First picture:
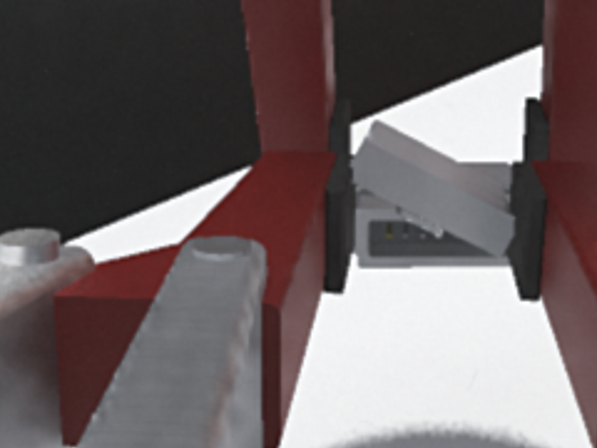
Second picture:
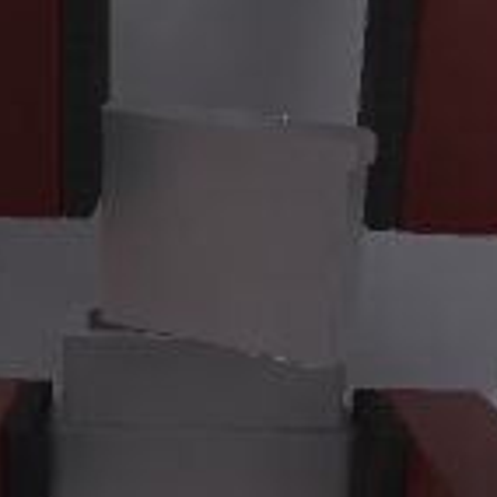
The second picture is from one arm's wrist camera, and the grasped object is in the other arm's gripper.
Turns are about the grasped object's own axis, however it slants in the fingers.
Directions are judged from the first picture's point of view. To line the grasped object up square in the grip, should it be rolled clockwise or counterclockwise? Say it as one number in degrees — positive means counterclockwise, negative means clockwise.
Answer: 26
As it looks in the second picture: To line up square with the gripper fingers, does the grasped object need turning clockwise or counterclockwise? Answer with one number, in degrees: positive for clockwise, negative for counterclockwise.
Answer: -26
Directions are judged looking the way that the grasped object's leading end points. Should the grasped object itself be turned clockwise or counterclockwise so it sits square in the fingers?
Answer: counterclockwise
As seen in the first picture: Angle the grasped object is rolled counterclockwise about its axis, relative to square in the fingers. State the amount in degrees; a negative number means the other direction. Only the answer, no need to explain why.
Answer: -26
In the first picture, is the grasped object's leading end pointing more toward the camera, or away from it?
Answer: away
